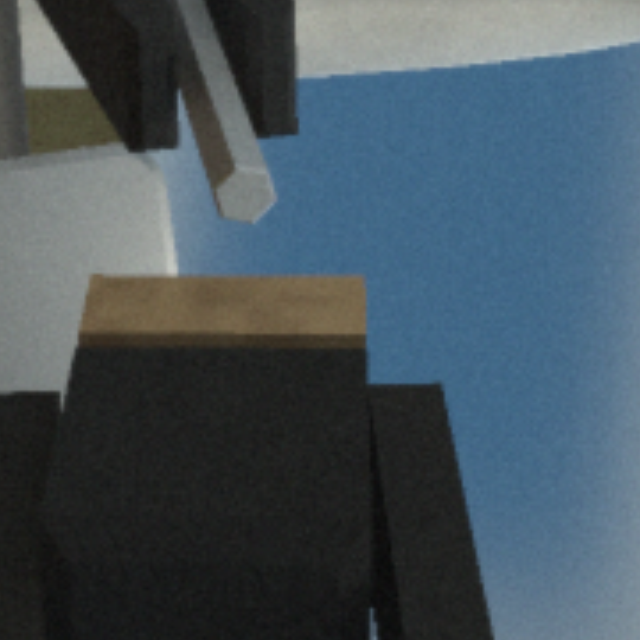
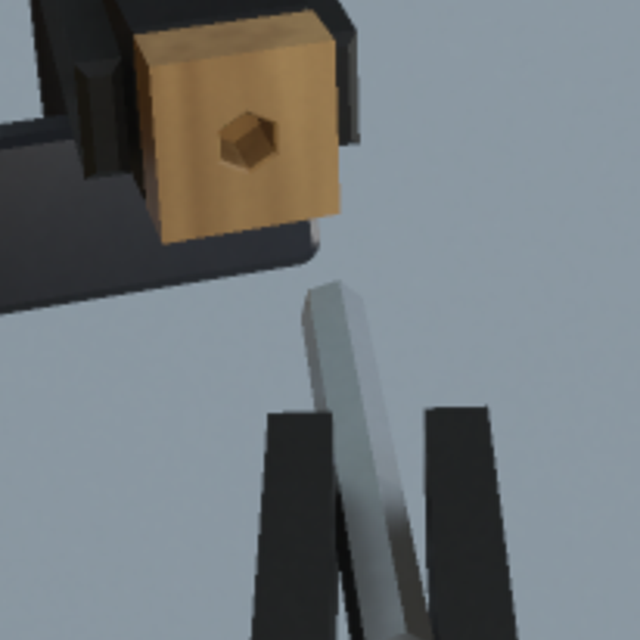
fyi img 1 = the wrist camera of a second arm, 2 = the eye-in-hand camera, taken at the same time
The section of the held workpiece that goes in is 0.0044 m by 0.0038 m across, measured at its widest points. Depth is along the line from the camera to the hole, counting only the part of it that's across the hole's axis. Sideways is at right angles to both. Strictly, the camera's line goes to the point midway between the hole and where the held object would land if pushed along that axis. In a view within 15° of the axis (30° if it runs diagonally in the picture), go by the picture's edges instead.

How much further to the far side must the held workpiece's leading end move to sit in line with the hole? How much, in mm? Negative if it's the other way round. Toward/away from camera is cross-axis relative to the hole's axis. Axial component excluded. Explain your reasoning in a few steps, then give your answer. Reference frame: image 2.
Leading end at (331,305), hole at (248,142)
Gap along the axis ≈ 23.1 mm
Pushed straight in, it lands at (248,157)
Its miss has a component of 12.6 px to the far side
Scale that way ≈ 11.29 px/mm
Offset = 12.6 / 11.29 = 1.1 mm
Answer: -1.1

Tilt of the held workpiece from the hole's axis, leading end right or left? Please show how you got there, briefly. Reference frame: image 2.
Leading end at (331,305)
30 mm back along its center line: (384,599)
If it were straight, that would be at (484,579)
The difference has a component of 97.2 px left
At about 18.65 px/mm, that's 97.2 / 18.65 = 5.2 mm
Its back end leans asin(5.2 / 30) = 10° that way, so its leading end points right
Answer: right

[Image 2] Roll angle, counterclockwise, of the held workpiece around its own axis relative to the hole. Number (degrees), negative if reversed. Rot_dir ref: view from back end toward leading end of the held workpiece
-15

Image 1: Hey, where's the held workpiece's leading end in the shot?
(244,196)

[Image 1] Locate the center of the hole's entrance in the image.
(229,402)

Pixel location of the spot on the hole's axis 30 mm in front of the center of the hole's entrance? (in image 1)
(248,168)

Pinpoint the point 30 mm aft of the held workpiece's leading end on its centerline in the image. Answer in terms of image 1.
(184,23)

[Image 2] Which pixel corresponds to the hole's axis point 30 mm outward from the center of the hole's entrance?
(360,342)

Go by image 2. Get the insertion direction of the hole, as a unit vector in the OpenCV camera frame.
[-0.31, -0.39, 0.87]

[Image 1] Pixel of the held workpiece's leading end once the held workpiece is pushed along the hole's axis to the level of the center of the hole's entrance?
(228,381)

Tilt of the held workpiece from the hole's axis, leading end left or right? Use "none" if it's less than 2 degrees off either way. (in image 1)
right

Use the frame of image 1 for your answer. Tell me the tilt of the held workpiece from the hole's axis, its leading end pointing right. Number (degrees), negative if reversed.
11
